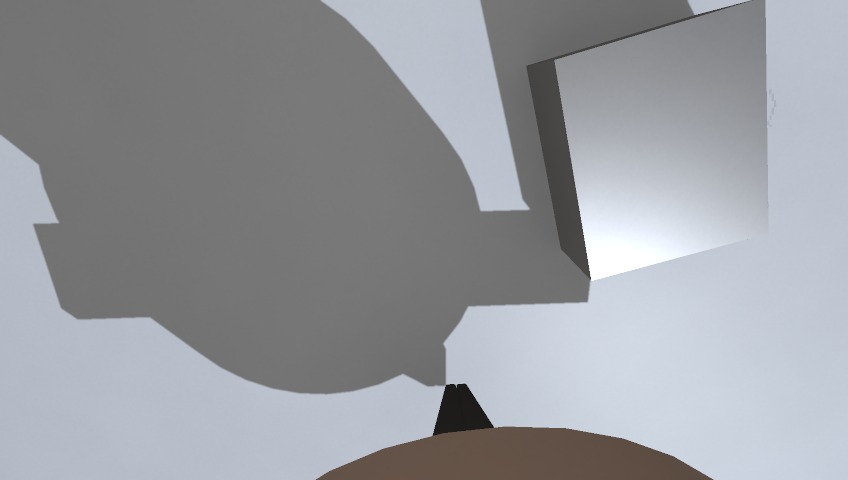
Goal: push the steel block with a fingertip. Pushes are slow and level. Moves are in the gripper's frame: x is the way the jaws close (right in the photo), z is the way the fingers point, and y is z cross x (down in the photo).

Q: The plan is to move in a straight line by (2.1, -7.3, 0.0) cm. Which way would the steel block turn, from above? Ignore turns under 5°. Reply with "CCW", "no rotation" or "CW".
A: CW
